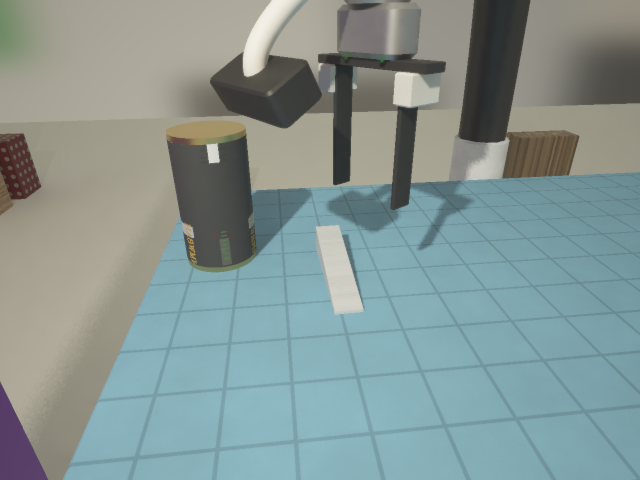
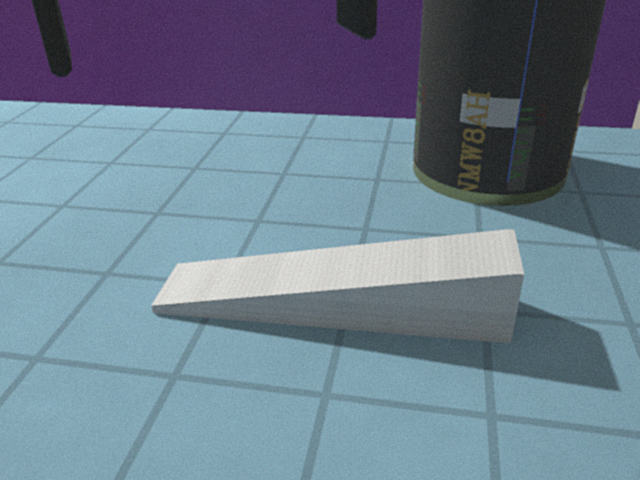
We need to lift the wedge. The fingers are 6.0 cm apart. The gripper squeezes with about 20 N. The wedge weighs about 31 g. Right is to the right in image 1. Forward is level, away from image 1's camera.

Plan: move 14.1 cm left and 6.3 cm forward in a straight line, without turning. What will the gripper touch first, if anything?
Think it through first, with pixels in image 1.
Path of the gripper's tip: (368, 194) to (204, 169)
Height above the table: 8.4 cm to 8.4 cm
After 8.2 cm, a finger hits the can at (247, 171).
Answer: The can
